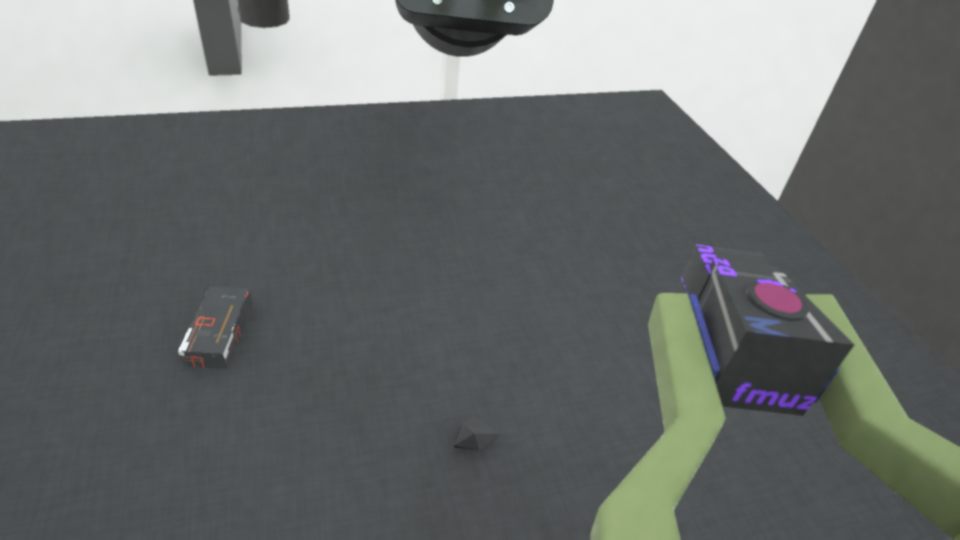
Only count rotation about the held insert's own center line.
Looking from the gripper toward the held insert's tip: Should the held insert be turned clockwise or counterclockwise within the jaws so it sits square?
counterclockwise
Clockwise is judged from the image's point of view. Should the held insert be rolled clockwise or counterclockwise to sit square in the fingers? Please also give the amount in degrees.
counterclockwise, 9 degrees
